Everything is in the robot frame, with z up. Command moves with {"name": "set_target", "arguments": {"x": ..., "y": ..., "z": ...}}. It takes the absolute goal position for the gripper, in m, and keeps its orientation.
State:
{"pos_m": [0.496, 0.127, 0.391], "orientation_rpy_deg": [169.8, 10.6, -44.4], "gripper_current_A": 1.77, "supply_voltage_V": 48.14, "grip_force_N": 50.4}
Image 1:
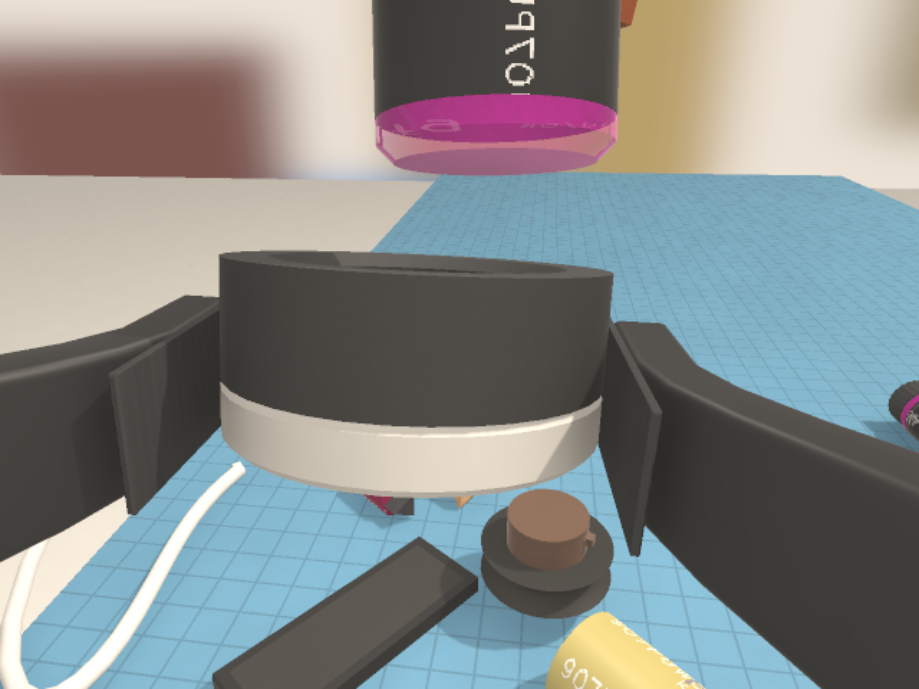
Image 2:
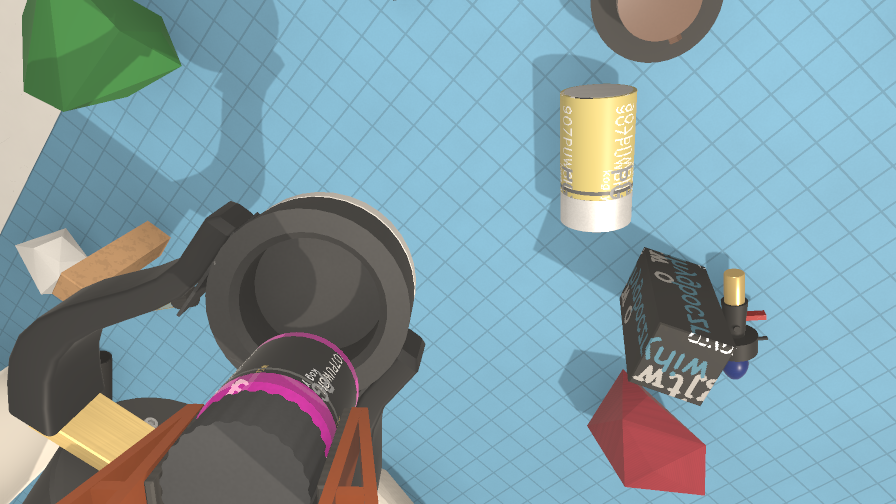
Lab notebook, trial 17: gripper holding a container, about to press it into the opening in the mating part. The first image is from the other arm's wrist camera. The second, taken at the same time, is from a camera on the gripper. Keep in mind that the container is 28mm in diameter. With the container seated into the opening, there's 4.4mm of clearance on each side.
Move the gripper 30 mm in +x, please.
{"name": "set_target", "arguments": {"x": 0.526, "y": 0.127, "z": 0.391}}

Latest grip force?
50.4 N
